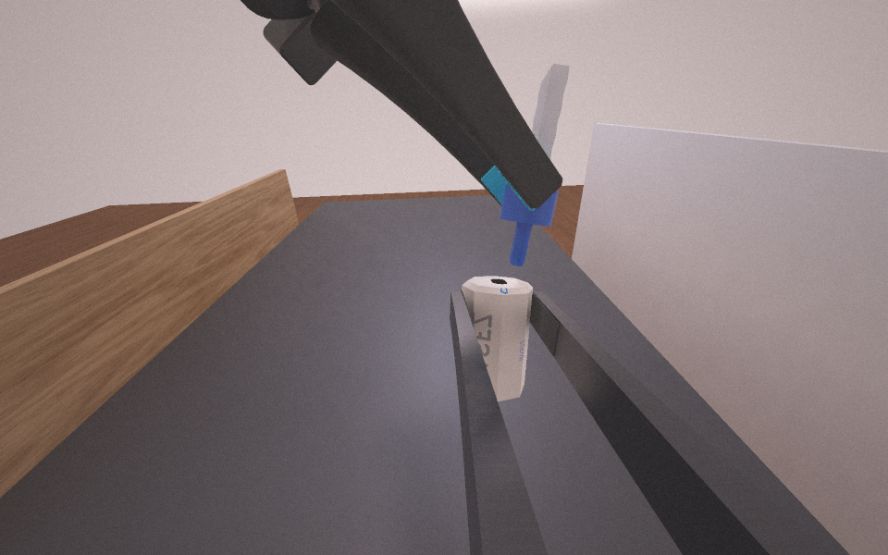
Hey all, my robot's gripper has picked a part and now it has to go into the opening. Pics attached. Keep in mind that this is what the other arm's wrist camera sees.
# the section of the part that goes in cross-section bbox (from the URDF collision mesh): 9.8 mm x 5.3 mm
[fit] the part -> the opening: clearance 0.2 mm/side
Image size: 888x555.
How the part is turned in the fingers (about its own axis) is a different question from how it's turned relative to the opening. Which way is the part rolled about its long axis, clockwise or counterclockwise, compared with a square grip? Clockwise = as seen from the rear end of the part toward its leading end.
clockwise

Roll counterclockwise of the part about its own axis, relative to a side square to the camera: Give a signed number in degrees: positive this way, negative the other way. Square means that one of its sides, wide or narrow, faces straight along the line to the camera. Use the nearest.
+11

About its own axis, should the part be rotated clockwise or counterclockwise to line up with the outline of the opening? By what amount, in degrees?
3° counterclockwise

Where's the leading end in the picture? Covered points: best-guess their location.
(516, 264)

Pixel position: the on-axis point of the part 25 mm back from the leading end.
(529, 200)

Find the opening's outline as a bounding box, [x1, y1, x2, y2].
[491, 278, 506, 284]

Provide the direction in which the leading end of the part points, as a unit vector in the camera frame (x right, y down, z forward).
[-0.15, 0.96, 0.22]

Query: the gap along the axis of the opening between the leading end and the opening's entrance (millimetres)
7.2

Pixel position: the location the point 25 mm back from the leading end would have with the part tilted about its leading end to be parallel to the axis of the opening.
(521, 200)

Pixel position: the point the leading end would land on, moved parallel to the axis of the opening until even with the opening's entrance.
(514, 282)

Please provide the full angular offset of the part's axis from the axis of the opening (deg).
7
